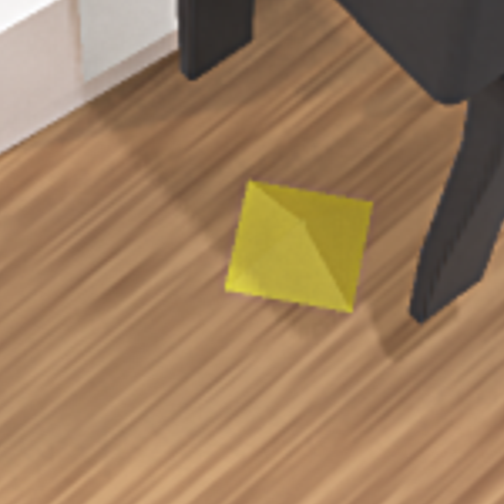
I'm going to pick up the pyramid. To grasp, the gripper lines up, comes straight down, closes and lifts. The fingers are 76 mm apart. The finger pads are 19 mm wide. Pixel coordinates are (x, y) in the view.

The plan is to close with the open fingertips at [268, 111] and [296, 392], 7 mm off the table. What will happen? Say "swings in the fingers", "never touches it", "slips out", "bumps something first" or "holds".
slips out
